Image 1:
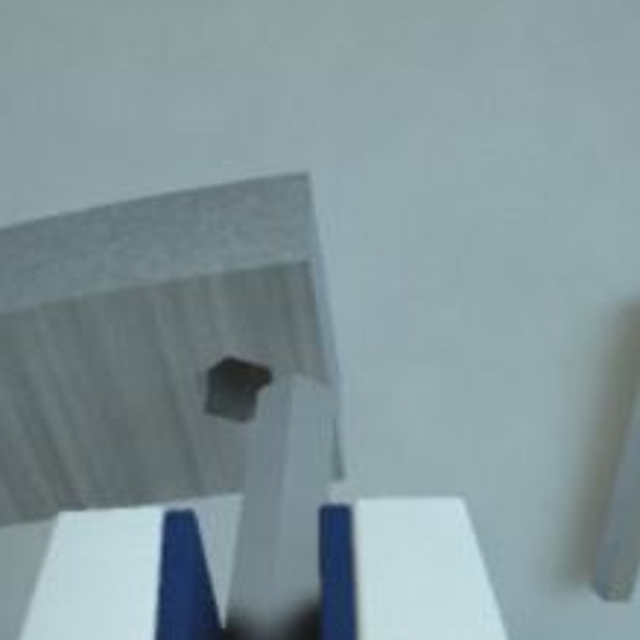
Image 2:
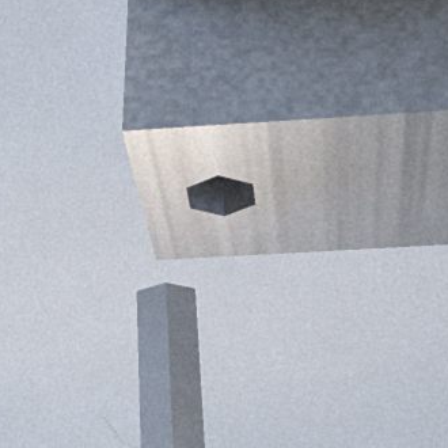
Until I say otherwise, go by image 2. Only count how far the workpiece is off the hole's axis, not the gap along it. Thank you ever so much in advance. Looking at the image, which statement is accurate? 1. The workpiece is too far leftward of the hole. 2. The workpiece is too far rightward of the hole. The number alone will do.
1
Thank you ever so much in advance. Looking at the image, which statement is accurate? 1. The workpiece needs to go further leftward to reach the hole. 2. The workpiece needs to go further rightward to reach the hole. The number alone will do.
2
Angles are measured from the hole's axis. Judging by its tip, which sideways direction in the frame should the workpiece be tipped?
Right
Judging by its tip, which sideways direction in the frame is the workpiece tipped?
Left
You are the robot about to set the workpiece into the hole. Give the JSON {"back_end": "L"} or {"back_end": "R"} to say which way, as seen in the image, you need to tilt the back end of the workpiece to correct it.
{"back_end": "L"}
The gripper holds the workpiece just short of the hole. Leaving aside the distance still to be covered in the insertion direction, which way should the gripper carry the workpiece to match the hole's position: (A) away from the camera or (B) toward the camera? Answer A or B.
B
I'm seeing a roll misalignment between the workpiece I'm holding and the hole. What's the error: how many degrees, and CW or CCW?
6° CW
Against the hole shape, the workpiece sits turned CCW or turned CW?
CW
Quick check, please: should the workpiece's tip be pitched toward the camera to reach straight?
No
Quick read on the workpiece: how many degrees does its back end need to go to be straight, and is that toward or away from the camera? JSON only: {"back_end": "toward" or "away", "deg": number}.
{"back_end": "toward", "deg": 3}
